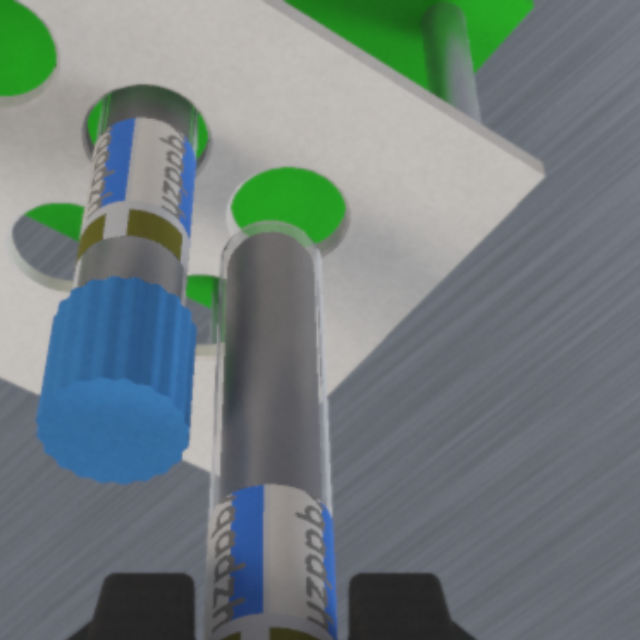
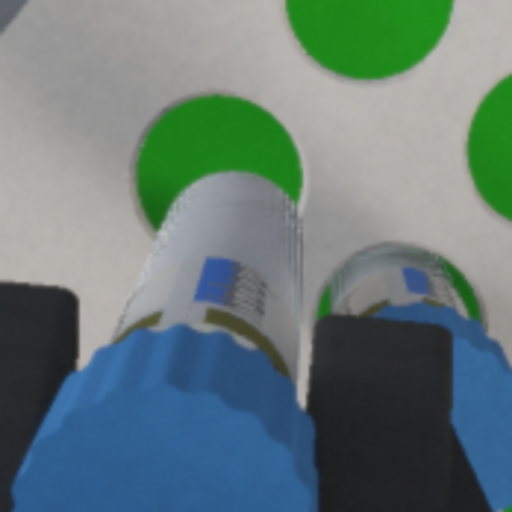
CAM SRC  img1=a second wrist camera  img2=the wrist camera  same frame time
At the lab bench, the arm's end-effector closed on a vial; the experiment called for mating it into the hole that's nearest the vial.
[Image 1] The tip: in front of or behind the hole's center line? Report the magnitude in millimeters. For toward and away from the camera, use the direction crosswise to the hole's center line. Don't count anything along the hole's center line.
in front, 3 mm
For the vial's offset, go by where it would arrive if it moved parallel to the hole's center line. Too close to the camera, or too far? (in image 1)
Too close.
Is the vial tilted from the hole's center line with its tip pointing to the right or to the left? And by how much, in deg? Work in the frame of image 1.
left, 1 degree
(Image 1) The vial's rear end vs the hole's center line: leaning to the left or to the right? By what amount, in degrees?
right, 1 degree
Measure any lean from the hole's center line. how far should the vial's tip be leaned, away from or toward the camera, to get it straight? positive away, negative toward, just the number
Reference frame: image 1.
-2°
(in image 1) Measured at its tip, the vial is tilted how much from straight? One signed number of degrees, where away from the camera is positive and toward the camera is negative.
+2°
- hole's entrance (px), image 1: (288, 217)
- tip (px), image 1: (270, 258)
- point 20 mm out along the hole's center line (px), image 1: (287, 354)
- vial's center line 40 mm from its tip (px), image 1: (270, 585)
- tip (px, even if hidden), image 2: (234, 241)
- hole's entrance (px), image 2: (218, 180)
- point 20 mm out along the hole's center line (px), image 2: (207, 212)
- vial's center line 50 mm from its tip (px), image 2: (190, 418)
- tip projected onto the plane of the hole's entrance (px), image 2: (238, 224)
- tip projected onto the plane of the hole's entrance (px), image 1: (271, 194)
